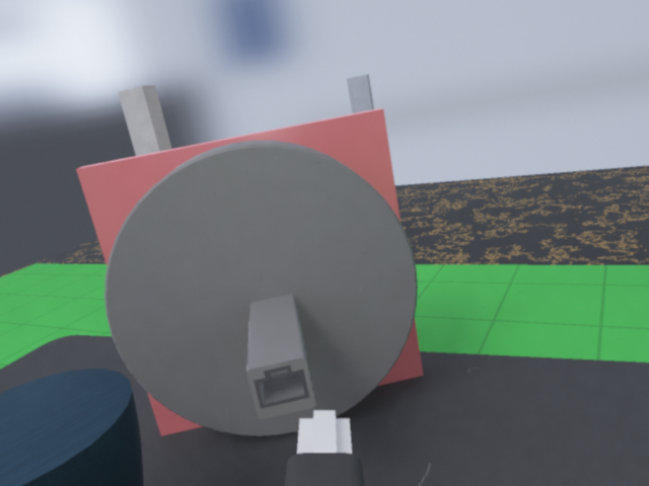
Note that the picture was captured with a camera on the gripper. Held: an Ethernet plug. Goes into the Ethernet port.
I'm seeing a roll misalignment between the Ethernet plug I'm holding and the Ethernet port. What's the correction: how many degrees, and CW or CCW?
10° CCW
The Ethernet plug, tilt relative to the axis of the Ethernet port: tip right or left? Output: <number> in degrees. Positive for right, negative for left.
7
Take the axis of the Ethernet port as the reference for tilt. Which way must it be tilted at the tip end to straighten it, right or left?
left
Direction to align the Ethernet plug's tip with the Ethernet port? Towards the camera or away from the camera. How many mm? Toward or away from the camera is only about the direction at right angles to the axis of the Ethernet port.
Away, 2.2 mm
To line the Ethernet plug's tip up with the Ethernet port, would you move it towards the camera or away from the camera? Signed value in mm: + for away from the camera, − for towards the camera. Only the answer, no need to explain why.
2.2
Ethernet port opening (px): (281, 389)
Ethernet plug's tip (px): (324, 430)
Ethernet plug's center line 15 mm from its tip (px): (324, 474)
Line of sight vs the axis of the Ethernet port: 31°
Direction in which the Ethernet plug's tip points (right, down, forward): [0.00, -0.27, 0.96]
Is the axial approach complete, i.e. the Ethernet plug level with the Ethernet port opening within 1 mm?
No
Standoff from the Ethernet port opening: 25.0 mm
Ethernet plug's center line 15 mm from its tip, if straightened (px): (333, 473)
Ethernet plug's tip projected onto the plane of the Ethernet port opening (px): (313, 376)
